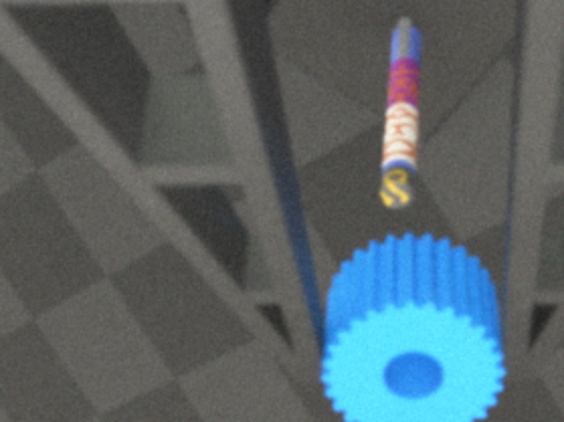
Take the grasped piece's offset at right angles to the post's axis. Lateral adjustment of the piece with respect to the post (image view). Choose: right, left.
Left
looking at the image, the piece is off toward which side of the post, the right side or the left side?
the right side
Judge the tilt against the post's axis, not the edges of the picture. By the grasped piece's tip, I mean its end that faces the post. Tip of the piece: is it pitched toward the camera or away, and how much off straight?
Away, 8°
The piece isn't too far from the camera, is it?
No, it isn't.
